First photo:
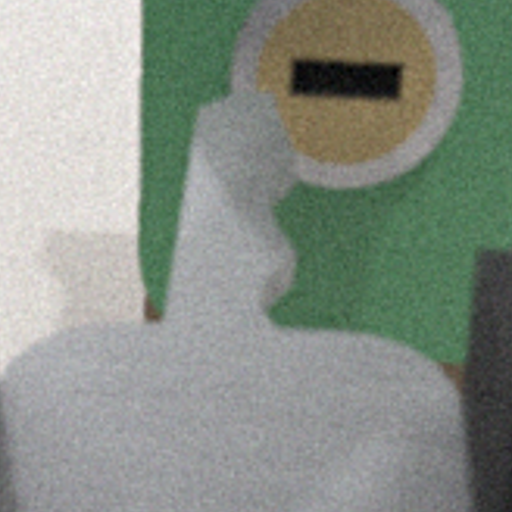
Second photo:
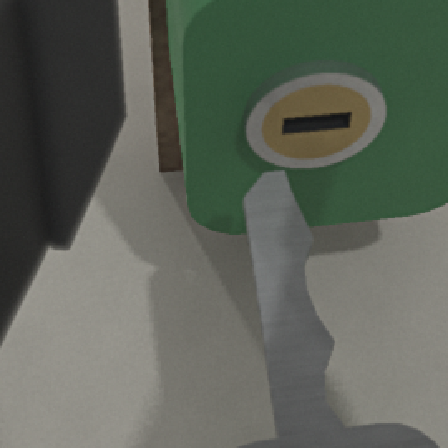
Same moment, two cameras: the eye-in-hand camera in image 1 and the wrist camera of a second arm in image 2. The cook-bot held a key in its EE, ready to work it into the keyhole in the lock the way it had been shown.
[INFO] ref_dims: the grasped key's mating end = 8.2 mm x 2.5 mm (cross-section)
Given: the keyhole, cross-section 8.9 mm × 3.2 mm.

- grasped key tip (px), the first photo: (256, 106)
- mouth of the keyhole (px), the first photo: (345, 79)
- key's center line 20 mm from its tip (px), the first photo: (242, 252)
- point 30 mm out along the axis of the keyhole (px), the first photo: (351, 229)
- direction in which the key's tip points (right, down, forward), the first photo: [0.10, -0.63, 0.77]
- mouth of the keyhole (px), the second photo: (316, 122)
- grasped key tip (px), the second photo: (273, 176)
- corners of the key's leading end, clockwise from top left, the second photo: (264, 172), (284, 169), (283, 180), (263, 182)
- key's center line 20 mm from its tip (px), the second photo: (300, 336)
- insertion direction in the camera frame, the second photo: [-0.16, -0.68, 0.71]
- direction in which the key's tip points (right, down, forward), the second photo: [-0.16, -0.79, 0.59]
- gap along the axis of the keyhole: 8 mm
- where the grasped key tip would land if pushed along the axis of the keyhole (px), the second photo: (264, 127)
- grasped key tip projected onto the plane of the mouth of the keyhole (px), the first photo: (260, 75)
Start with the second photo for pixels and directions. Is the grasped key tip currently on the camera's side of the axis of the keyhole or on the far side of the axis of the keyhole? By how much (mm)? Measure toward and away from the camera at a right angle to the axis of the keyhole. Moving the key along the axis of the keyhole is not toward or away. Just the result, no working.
1 mm to the camera's side
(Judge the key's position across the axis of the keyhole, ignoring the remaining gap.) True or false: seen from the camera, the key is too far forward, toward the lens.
True
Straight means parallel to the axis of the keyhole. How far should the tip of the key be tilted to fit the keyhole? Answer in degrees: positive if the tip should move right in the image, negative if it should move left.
-2°
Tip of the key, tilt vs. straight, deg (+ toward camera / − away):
9°
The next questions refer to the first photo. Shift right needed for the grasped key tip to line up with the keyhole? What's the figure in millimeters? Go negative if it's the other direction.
7
